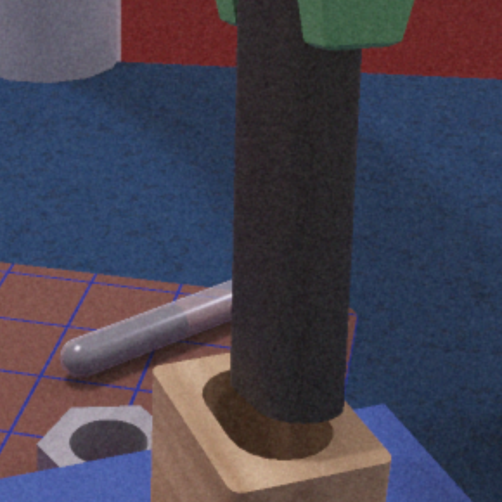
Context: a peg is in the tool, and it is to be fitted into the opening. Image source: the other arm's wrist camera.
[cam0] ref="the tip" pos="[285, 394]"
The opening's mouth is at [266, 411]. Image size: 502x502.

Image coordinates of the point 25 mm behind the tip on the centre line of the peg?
[291, 238]
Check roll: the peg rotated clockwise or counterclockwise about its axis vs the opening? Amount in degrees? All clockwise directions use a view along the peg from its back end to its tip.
0 degrees
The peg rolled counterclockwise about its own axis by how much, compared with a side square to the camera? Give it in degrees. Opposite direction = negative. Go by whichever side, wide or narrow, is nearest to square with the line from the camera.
26
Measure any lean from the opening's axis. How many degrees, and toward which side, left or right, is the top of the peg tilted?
2 degrees, left
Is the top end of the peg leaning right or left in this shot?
Left.
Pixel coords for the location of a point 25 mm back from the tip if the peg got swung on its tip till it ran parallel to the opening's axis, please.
[297, 250]
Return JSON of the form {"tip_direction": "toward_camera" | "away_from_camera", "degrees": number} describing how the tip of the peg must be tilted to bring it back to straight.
{"tip_direction": "away_from_camera", "degrees": 11}
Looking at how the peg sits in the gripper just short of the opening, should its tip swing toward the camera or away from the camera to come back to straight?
Its tip should swing 11° away from the camera.
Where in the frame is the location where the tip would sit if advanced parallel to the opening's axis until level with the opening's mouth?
[283, 416]
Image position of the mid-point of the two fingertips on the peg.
[303, 34]
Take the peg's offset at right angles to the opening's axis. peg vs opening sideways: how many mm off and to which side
2.8 mm, right
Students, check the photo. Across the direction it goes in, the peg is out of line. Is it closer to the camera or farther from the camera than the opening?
Closer
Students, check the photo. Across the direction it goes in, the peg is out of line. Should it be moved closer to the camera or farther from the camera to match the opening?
Farther
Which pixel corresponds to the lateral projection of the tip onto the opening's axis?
[267, 389]
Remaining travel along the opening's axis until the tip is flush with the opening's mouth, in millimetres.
4.0 mm
